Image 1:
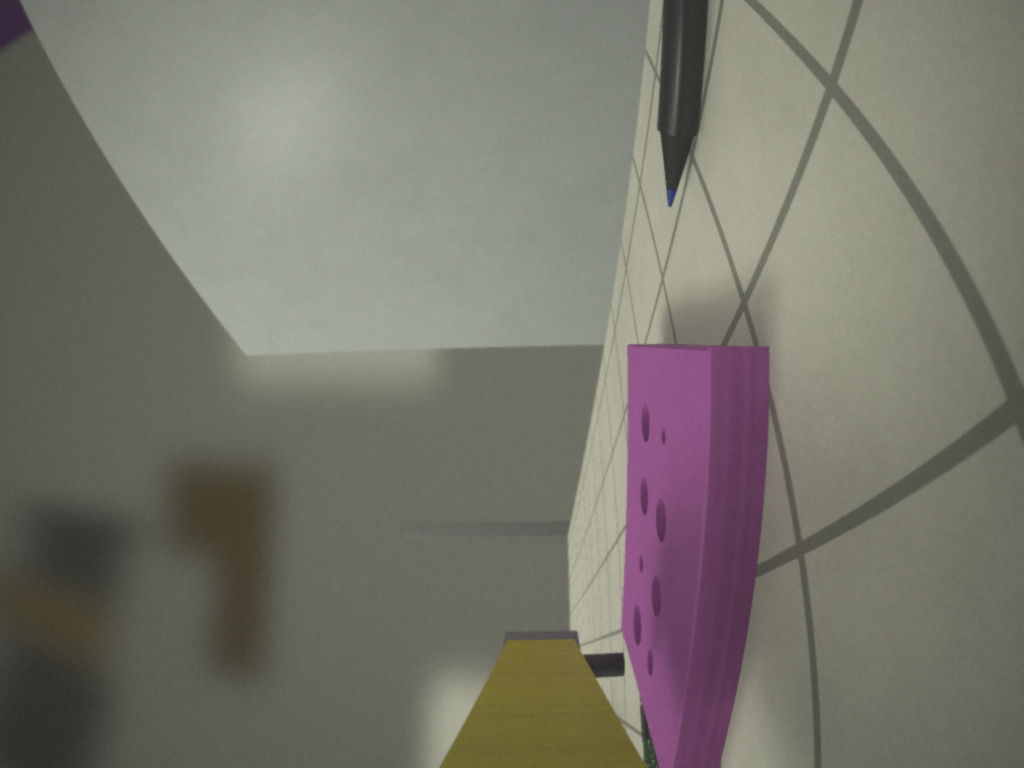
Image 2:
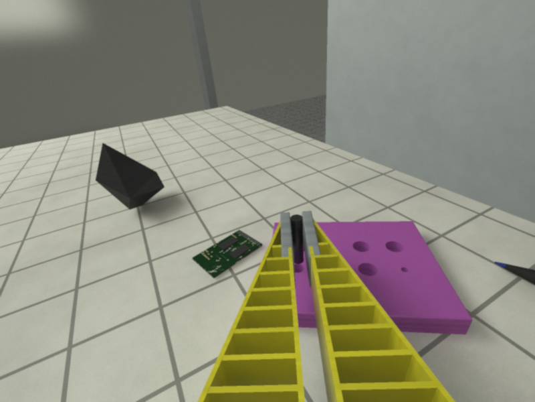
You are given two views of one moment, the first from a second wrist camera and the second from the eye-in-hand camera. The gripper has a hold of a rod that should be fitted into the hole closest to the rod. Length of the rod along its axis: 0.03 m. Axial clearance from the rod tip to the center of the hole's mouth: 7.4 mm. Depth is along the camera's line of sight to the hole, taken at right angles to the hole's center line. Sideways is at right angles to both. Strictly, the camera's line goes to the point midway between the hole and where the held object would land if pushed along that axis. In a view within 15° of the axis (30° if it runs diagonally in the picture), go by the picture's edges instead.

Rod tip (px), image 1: (623, 664)
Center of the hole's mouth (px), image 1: (650, 662)
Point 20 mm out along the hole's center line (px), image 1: (575, 666)
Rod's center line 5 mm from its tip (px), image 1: (604, 665)
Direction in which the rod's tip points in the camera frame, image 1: [1.00, -0.02, -0.05]
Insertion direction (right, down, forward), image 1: [1.00, -0.02, -0.05]
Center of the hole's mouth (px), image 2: (297, 268)
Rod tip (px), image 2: (298, 260)
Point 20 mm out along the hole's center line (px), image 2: (296, 242)
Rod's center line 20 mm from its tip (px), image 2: (297, 233)
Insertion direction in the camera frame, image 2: [0.09, 0.86, 0.50]
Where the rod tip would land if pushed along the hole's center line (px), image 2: (298, 269)
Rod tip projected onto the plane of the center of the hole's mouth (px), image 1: (650, 662)

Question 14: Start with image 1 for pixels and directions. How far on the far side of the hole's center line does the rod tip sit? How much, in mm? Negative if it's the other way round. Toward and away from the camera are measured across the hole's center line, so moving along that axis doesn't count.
-1.1

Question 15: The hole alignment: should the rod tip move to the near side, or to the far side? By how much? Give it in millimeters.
1.1 mm to the far side

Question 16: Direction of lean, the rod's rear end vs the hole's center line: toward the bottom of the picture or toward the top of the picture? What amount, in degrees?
0°
